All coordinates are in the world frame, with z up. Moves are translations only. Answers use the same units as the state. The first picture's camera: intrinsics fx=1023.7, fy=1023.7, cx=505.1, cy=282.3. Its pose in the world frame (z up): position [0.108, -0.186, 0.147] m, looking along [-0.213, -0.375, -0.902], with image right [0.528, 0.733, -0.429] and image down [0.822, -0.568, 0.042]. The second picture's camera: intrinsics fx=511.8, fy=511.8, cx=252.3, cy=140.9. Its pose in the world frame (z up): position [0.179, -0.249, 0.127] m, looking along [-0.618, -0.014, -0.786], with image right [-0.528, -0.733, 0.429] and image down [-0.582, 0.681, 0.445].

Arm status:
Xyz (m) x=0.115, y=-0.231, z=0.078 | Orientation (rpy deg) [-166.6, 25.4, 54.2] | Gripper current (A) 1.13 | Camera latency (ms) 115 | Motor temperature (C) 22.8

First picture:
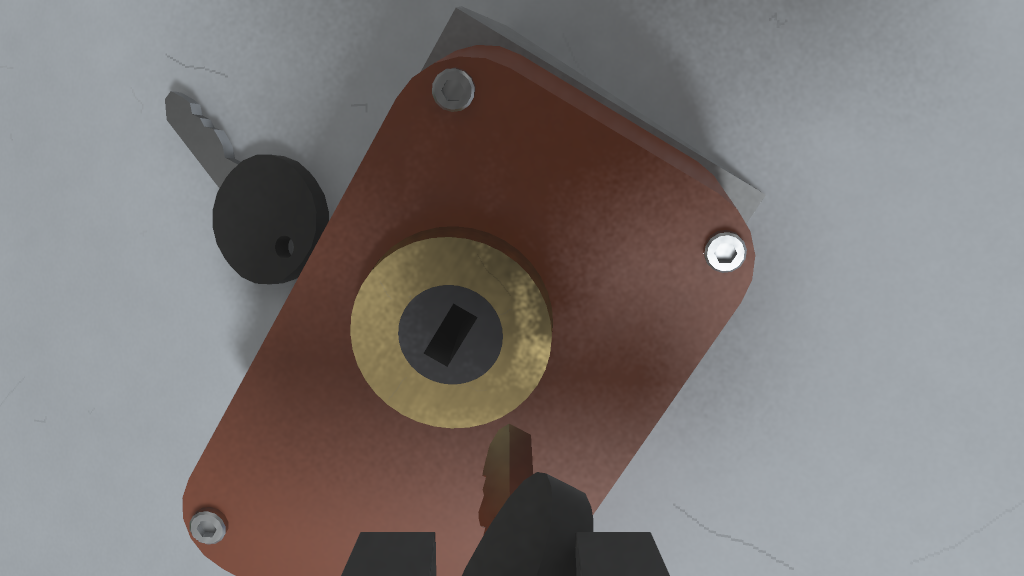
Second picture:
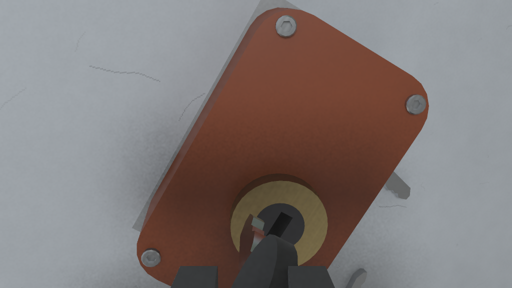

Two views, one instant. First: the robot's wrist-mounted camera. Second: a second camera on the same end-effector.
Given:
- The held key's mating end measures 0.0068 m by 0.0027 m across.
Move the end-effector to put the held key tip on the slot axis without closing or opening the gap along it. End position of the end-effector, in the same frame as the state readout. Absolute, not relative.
x=0.105, y=-0.231, z=0.082
